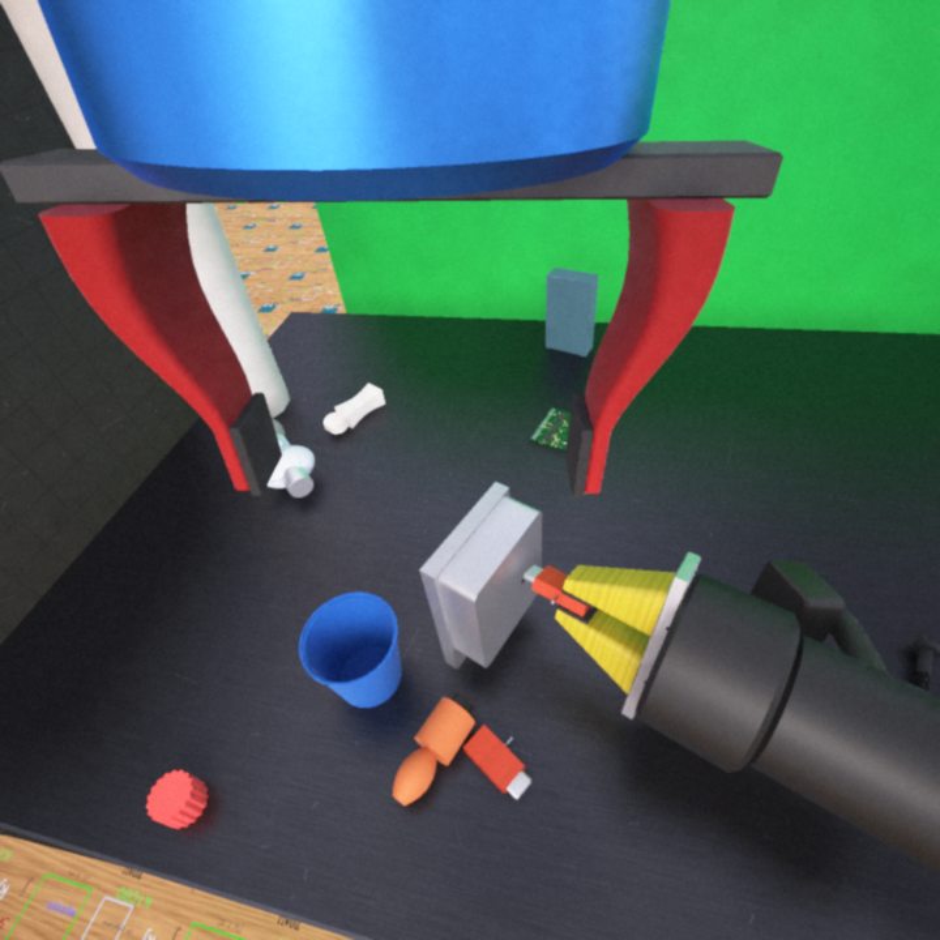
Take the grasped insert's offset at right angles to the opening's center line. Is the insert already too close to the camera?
Yes
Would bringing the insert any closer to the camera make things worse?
Yes
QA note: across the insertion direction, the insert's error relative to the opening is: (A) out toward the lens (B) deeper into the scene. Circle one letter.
A
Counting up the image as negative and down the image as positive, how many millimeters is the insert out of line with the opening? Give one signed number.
-2.1 mm
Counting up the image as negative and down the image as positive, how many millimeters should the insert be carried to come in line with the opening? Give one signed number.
+2.1 mm
